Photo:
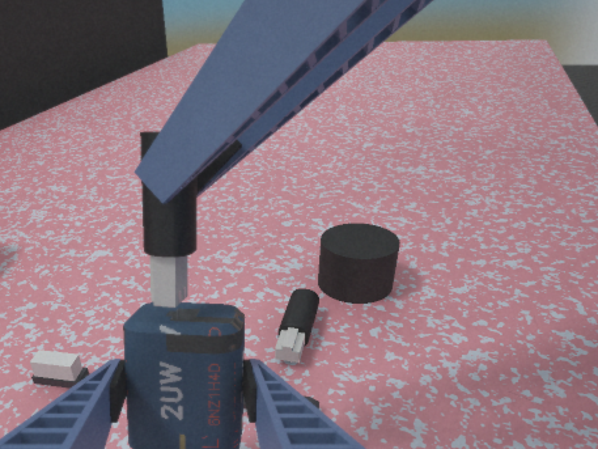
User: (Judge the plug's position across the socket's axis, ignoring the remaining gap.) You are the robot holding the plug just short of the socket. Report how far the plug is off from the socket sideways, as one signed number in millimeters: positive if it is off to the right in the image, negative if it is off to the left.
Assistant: -4 mm
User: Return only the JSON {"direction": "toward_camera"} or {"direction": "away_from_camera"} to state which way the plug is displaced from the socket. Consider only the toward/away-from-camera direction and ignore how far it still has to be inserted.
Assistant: {"direction": "toward_camera"}
